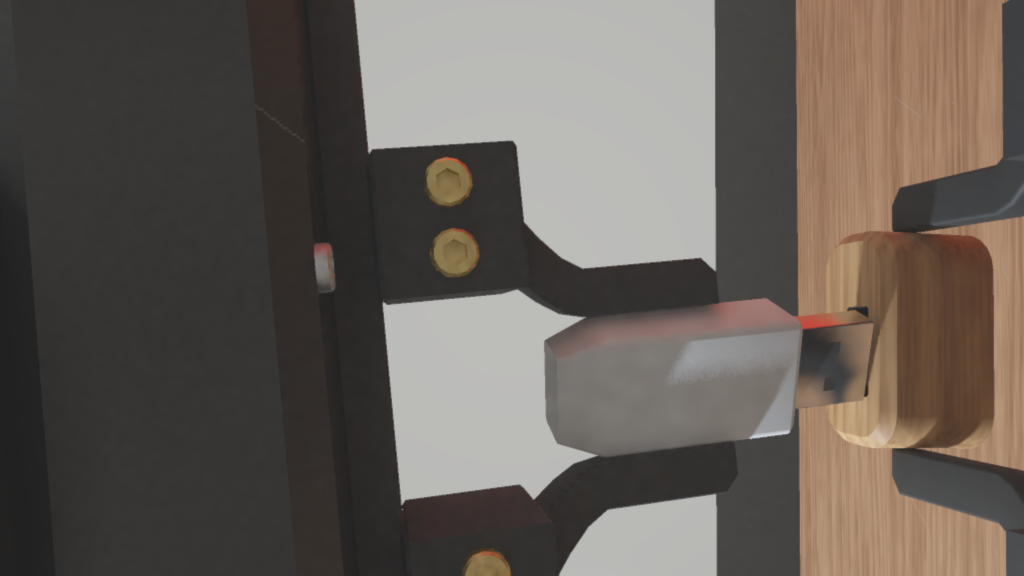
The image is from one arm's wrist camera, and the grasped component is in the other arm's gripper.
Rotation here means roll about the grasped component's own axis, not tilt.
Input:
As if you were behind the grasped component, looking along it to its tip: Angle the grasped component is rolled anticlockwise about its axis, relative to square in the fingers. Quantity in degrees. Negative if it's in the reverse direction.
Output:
-22

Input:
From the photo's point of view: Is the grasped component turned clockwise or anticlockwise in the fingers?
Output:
clockwise

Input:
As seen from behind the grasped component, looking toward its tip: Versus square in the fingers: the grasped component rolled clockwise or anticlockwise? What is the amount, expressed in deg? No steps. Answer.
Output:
clockwise, 22°

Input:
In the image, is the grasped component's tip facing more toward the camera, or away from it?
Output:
away

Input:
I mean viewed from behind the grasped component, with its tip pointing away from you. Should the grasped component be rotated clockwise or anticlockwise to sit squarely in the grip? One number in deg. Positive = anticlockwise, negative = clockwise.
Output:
22
